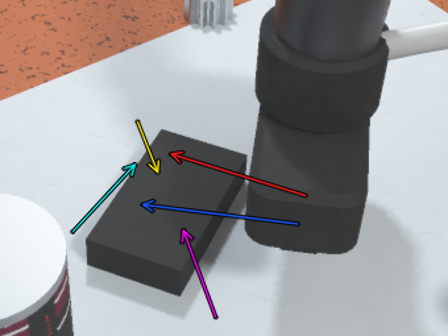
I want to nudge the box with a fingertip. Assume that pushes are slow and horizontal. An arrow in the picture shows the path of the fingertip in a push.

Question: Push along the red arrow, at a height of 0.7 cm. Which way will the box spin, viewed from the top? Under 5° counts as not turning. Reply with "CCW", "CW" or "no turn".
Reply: CCW
